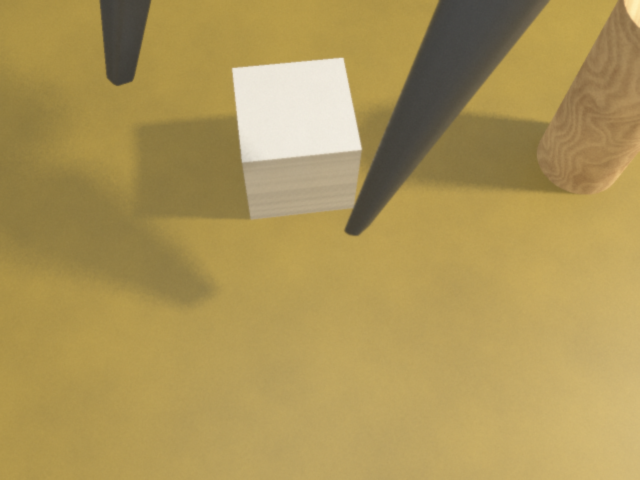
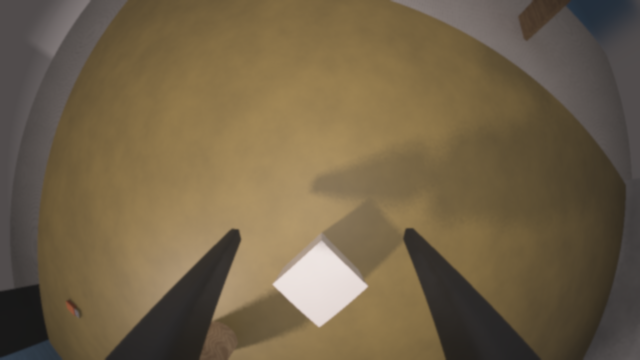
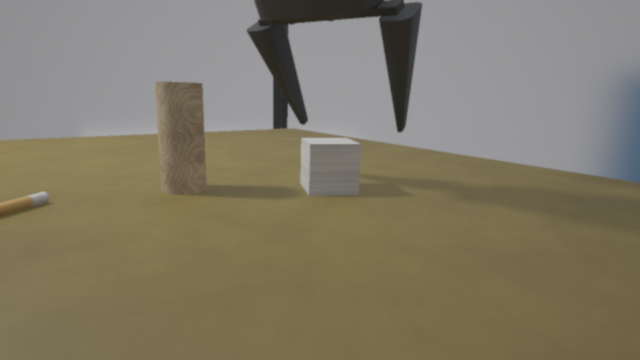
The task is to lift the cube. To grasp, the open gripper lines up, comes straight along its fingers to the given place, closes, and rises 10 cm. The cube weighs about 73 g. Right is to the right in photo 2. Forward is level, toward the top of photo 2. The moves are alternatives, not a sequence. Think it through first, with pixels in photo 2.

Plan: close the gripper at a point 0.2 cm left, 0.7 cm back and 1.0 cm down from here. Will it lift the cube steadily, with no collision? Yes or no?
Open fingertips: (243, 244) and (395, 243)
Their height above the table: 4.4 cm
Way in: clear.
The fingers overlap it by 0.2 cm from their tips.
They meet a corner or a slope.
That's too steep for friction to hold.
Answer: No

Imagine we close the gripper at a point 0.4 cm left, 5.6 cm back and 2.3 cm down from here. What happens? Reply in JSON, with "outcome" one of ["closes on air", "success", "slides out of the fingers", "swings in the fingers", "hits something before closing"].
Open fingertips: (250, 304) and (384, 305)
Their height above the table: 3.1 cm
Way in: clear.
The fingers overlap it by 1.5 cm from their tips.
They meet a corner or a slope.
That's too steep for friction to hold.
Answer: {"outcome": "slides out of the fingers"}

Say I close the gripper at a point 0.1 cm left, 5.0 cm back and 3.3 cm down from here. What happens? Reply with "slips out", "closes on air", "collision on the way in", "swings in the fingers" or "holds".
Open fingertips: (256, 293) and (384, 292)
Their height above the table: 2.2 cm
Way in: clear.
The fingers overlap it by 2.6 cm from their tips.
They meet a corner or a slope.
That's too steep for friction to hold.
Answer: slips out

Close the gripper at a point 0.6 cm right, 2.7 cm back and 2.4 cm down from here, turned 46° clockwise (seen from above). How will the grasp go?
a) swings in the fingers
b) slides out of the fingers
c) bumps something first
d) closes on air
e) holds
Open fingertips: (281, 219) and (376, 312)
Their height above the table: 3.1 cm
Way in: clear.
The fingers overlap it by 1.8 cm from their tips.
Width at the pads: 4.2 cm
Once gripped, the pads press on it head-on.
Weight: about 73 g
Center of mass: (320, 276)
The pads can hold that.
Answer: e

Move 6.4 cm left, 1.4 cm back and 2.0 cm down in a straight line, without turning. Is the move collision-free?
Path of the gripper's tip: (322, 236) to (230, 250)
Height above the table: 5.4 cm to 3.4 cm
After 4.2 cm, a finger hits the cube at (338, 258).
Answer: No.

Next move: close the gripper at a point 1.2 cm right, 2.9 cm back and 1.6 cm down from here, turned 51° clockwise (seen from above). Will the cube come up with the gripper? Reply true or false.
Open fingertips: (292, 219) and (382, 322)
Their height above the table: 3.8 cm
Way in: clear.
The fingers overlap it by 0.9 cm from their tips.
Width at the pads: 4.3 cm
Once gripped, the pads press on it head-on.
Weight: about 73 g
Center of mass: (320, 276)
The pads can hold that.
Answer: true
